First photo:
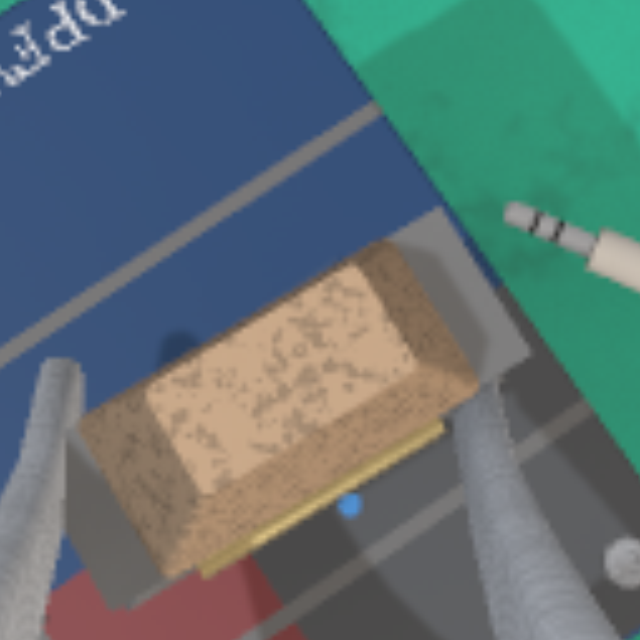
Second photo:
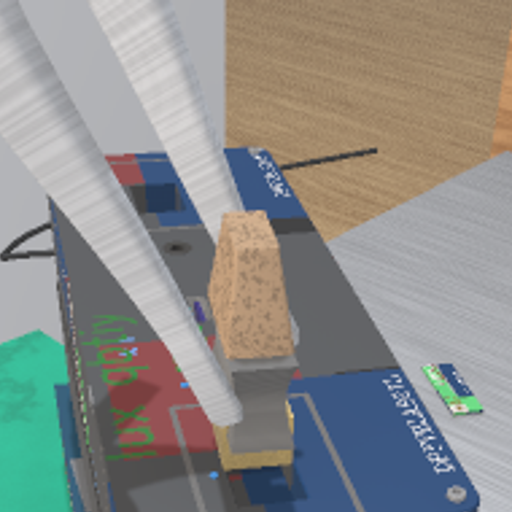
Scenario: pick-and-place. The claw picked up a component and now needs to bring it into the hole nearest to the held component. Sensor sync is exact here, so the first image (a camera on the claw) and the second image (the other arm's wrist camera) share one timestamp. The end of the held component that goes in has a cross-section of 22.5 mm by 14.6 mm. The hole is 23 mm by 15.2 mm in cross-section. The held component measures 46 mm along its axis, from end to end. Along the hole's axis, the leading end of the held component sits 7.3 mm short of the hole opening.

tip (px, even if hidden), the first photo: (277, 434)
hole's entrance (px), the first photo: (281, 401)
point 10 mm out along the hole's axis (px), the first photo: (280, 390)
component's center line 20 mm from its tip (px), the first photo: (278, 413)
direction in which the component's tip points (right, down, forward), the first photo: [0.00, 0.25, 0.97]
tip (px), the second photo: (248, 438)
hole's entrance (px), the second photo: (262, 470)
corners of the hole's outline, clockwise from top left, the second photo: (218, 445), (283, 438), (308, 497), (239, 506)
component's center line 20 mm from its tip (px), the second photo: (249, 355)
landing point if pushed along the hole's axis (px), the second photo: (248, 466)
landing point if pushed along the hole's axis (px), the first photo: (277, 440)

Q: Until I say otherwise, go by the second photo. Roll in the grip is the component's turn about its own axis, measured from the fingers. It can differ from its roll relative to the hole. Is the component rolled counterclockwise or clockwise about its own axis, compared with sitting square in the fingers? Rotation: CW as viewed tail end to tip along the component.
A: counterclockwise

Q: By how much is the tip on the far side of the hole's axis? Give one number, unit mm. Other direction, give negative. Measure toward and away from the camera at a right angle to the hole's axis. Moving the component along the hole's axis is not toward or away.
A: 1.5

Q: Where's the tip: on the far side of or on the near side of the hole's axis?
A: far side
